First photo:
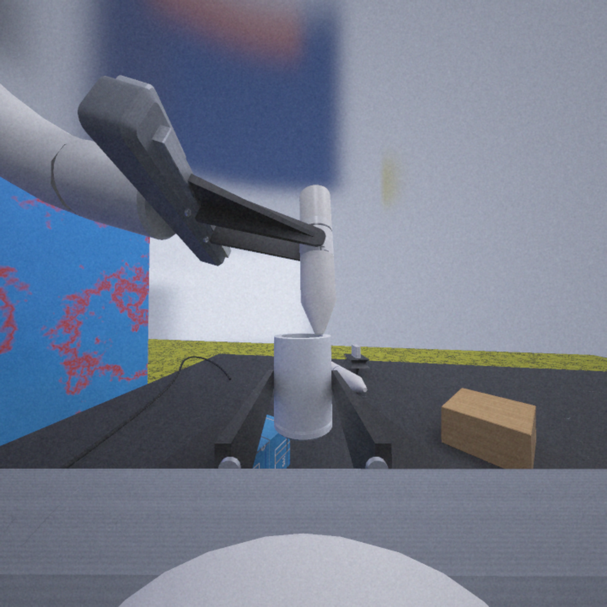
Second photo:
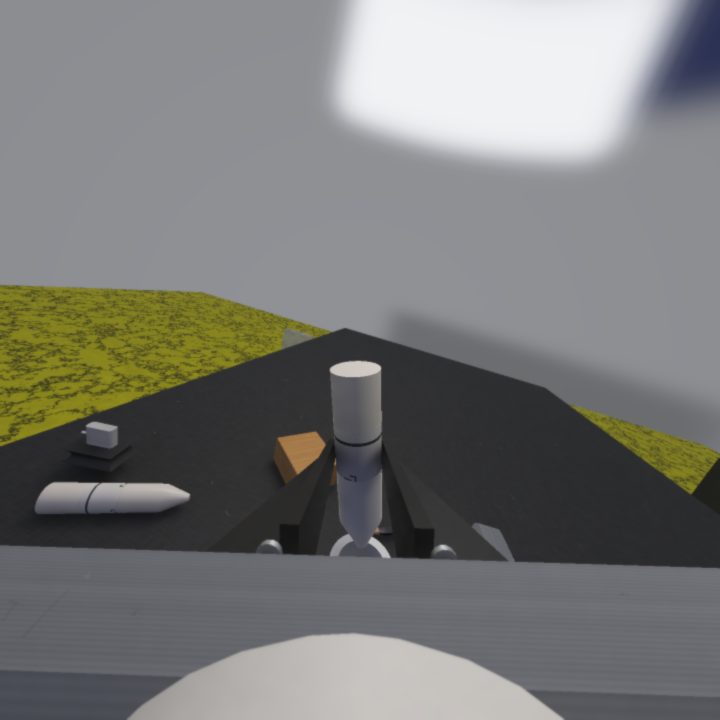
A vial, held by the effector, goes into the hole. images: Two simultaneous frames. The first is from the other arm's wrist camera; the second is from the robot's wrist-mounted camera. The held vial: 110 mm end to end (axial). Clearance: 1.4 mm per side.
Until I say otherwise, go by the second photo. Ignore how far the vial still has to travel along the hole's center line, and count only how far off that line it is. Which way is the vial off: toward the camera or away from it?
Away from the camera, 10.8 mm.
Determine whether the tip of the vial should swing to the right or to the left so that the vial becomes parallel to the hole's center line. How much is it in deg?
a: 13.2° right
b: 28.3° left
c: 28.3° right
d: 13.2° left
d
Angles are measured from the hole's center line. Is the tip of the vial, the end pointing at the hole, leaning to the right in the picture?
Yes
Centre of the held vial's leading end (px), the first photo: (319, 334)
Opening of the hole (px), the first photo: (302, 335)
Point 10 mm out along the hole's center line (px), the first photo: (302, 320)
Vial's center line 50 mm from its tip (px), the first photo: (317, 265)
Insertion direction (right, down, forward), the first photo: [0.01, 1.00, -0.06]
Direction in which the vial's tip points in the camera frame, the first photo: [0.01, 0.96, -0.29]
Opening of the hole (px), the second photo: (361, 564)
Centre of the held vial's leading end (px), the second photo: (361, 543)
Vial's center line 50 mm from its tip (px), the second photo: (359, 473)
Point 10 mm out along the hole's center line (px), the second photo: (365, 551)
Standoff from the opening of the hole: 0.8 mm
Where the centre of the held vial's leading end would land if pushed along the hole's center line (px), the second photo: (361, 544)
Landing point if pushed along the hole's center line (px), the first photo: (319, 335)
